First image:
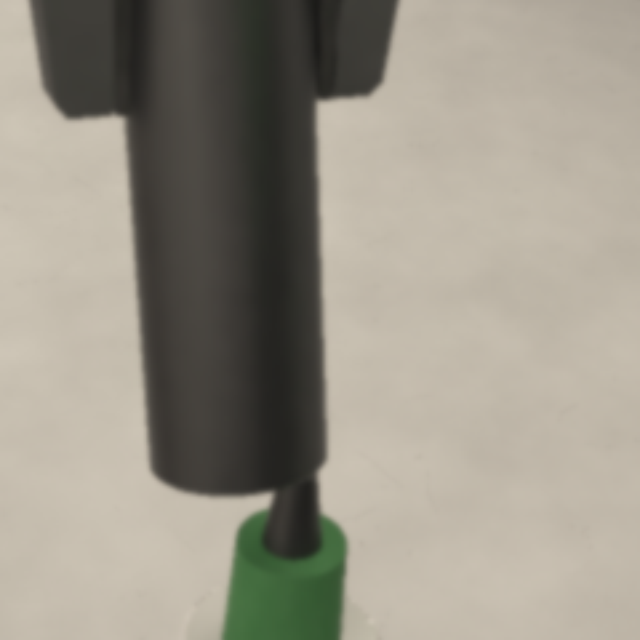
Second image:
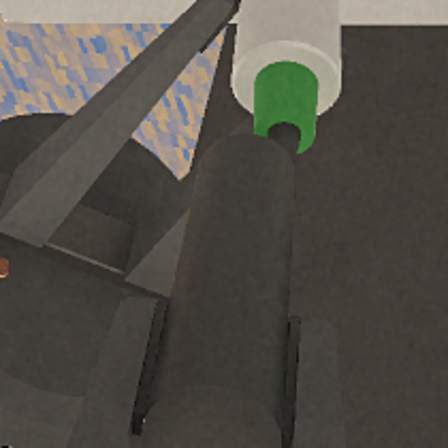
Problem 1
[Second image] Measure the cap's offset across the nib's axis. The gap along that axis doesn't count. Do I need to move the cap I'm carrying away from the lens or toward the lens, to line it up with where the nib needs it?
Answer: I need to move it away from the lens.
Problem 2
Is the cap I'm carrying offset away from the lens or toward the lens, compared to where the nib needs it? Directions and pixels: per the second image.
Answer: It's offset toward the lens.
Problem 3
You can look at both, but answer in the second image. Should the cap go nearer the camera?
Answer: No
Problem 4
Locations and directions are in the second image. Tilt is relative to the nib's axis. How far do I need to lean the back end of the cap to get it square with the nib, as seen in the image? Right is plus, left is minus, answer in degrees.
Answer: 1.5°
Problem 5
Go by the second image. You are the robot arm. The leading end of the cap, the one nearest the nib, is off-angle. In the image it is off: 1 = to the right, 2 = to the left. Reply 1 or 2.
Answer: 1
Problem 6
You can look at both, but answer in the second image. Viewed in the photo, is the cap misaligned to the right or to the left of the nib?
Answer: Left
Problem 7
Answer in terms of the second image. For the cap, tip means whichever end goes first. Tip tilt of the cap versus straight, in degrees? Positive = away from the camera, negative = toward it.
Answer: +13.0°
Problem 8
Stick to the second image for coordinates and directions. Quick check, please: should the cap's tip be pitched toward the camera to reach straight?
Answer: Yes
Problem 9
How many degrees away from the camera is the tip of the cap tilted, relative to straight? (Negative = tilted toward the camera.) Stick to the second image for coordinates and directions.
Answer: 13.0°
